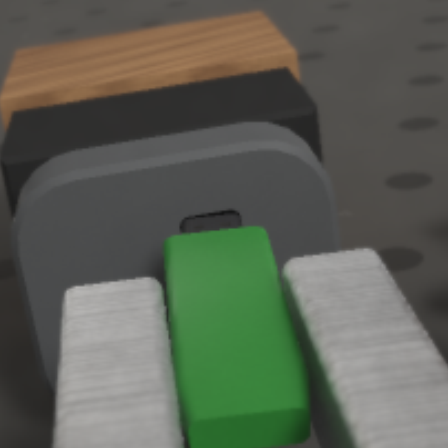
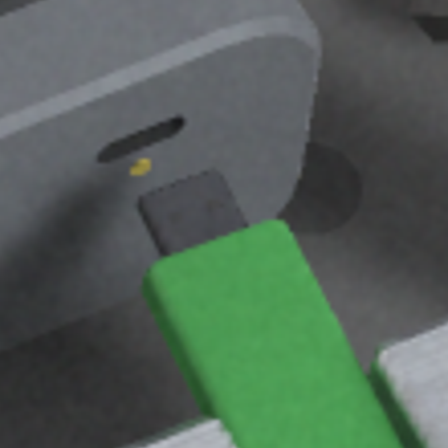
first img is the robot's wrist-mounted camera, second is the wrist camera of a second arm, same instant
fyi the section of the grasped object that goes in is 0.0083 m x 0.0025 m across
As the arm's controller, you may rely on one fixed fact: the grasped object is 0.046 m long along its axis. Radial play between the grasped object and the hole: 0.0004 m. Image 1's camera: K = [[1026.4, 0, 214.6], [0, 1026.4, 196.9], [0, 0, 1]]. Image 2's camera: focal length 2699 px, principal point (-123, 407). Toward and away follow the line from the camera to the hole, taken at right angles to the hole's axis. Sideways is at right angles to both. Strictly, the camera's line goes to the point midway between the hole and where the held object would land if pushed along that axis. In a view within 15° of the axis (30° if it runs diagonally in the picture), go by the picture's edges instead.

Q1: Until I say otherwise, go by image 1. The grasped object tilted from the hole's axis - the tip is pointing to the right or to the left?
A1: right
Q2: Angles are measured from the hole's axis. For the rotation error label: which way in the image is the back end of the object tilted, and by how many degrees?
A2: Left, 2°
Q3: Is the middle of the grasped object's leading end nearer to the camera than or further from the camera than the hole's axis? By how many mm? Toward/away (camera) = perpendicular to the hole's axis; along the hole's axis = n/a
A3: nearer, 3.0 mm
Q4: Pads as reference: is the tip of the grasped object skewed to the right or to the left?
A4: right
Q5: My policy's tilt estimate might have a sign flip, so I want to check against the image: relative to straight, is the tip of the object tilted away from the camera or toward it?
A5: The tip is tilted toward the camera.
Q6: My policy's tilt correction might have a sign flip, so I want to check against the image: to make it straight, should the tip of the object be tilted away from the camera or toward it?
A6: The tip should be tilted away from the camera.
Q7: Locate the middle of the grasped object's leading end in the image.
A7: (211, 223)
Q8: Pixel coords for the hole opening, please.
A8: (210, 223)
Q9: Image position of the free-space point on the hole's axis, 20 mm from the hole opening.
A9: (226, 280)
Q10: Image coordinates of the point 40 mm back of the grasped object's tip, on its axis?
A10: (242, 393)
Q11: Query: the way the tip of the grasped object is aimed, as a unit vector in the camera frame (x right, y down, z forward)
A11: [-0.08, -0.41, 0.91]
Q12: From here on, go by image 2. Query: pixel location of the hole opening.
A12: (141, 139)
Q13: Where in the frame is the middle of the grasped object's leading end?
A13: (177, 186)
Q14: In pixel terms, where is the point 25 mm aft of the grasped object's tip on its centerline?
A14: (300, 427)
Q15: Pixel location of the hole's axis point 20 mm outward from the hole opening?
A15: (243, 314)
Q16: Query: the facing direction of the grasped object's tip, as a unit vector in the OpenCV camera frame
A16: [-0.38, -0.85, 0.37]
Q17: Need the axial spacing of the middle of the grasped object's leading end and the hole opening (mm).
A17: 7.4 mm
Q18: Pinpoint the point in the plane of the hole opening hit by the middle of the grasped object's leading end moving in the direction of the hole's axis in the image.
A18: (140, 123)
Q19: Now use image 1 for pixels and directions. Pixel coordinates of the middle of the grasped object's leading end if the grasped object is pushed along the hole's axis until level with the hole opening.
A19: (206, 204)
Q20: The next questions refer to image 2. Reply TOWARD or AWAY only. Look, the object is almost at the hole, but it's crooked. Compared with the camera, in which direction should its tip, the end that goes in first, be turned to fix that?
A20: AWAY
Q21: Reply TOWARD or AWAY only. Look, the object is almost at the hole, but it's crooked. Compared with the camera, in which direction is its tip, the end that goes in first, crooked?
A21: TOWARD
